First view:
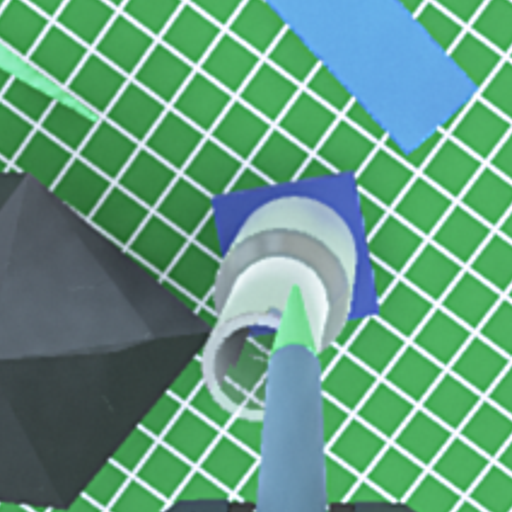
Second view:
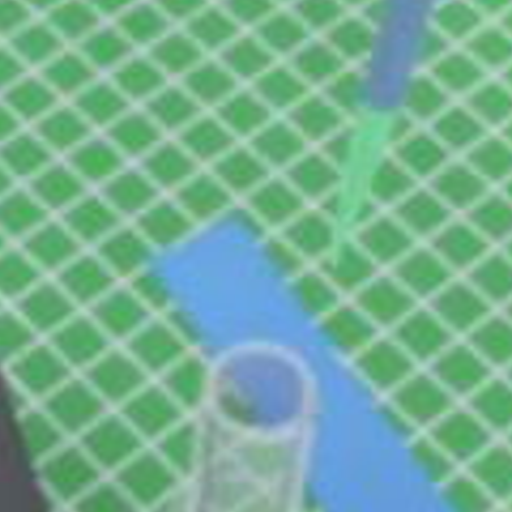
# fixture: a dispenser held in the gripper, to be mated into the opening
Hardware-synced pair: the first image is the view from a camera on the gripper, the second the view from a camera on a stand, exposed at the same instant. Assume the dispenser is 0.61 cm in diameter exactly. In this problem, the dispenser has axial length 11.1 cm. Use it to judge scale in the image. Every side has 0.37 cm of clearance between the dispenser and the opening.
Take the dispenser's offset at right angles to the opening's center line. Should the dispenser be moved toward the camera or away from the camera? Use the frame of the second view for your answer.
toward the camera

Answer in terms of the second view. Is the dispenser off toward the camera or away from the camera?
away from the camera

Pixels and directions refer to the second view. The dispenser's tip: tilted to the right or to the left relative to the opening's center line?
Left

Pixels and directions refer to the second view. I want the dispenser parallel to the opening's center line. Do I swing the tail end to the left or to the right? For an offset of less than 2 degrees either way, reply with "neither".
Left
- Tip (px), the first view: (295, 288)
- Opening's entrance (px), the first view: (257, 367)
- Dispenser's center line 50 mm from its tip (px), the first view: (293, 394)
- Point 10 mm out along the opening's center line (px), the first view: (251, 386)
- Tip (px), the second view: (332, 263)
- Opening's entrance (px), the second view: (259, 389)
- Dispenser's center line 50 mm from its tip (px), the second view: (395, 52)
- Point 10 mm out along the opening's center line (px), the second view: (265, 353)
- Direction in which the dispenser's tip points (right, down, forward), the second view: [-0.07, 0.55, 0.83]
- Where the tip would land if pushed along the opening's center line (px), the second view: (323, 313)
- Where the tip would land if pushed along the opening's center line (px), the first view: (301, 268)

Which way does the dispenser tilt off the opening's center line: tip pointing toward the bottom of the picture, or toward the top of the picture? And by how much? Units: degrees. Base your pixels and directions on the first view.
Up, 0.2 degrees

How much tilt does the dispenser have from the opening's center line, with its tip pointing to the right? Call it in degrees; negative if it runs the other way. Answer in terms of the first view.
-3.8

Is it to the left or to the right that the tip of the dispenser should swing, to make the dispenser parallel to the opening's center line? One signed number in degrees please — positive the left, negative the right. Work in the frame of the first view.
-3.8
